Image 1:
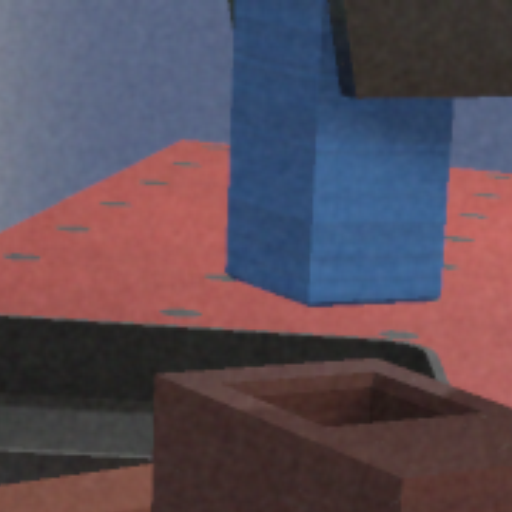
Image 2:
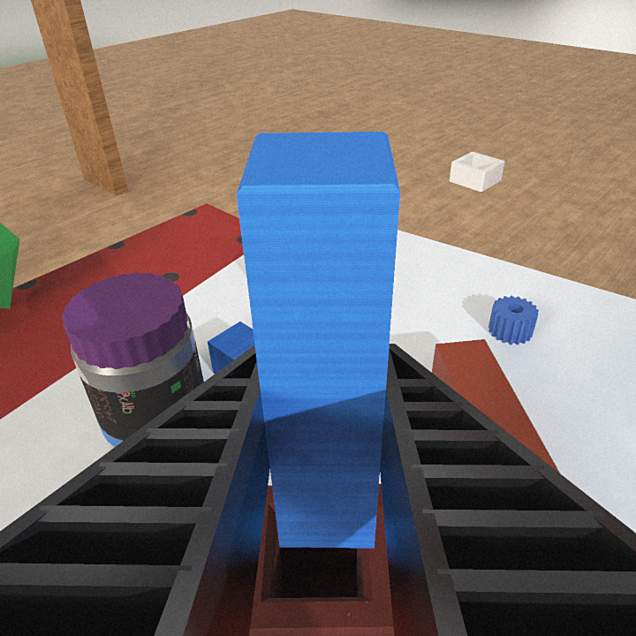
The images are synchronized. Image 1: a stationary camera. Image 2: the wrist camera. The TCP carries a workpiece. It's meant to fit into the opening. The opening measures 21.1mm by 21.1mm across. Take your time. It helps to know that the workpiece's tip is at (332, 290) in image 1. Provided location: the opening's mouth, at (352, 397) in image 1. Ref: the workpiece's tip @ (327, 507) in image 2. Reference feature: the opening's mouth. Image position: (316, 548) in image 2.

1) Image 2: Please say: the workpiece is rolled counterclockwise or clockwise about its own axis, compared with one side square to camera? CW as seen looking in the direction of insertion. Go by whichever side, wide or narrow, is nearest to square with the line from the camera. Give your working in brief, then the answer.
Across its bottom, its midline runs from (286, 507) to (368, 507)
Square to the camera, that would run from (286, 508) to (368, 506)
So it's rolled about 2° clockwise
Answer: Clockwise
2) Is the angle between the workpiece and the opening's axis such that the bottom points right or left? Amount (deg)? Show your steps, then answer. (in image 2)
Bottom at (327, 507)
50 mm back along its center line: (323, 335)
If it were straight, that would be at (323, 335)
The difference has a component of 0.0 px left
At about 5.96 px/mm, that's 0.0 / 5.96 = 0.0 mm
Its tail end leans asin(0.0 / 50) = 0° that way
Answer: 0°
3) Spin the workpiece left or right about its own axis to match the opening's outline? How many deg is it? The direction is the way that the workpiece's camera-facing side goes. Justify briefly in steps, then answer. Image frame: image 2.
Across its bottom, its midline runs from (286, 507) to (368, 507)
Matched to the opening, that would run from (286, 508) to (368, 506)
So it's rolled about 2° left
Answer: Right, 2°
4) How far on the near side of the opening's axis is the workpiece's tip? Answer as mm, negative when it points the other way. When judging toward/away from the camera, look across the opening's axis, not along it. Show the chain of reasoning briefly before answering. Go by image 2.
Image 2: bottom at (327, 507), opening at (316, 548)
Image 1: bottom at (332, 290), opening at (352, 397)
Let g be the gap along the axis, d the offset away from image 2's camera, and s the offset to the right in image 2
s ≈ 2.8 mm
In image 2 it looks 8.2 mm out along the axis: 0.49 g + 0.87 d - 0.02 s = 8.2
In image 1 it looks 13.4 mm out along the axis: 0.97 g - 0.13 d + 0.18 s = 13.4
Solving: g = 13.5 mm, d = 1.9 mm
Answer: -1.9
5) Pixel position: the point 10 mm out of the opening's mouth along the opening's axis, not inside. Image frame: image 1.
(356, 321)
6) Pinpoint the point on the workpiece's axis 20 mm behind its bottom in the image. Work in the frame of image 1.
(340, 130)
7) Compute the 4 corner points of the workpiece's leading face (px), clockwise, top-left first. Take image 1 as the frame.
(233, 279), (353, 275), (432, 301), (310, 307)
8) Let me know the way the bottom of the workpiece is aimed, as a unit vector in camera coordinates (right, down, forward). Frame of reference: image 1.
[-0.10, 0.94, 0.32]
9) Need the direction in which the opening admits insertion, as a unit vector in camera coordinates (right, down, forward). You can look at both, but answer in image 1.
[-0.10, 0.94, 0.32]
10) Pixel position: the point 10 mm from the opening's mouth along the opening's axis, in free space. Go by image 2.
(315, 524)
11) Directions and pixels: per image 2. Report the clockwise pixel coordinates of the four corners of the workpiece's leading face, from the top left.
(289, 473), (366, 473), (370, 546), (283, 545)
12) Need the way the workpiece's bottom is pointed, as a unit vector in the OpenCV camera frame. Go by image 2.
[0.02, 0.80, 0.60]
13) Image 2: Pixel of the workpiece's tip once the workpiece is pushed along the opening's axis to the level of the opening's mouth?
(328, 540)
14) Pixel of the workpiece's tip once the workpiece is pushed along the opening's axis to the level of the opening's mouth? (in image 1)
(327, 394)
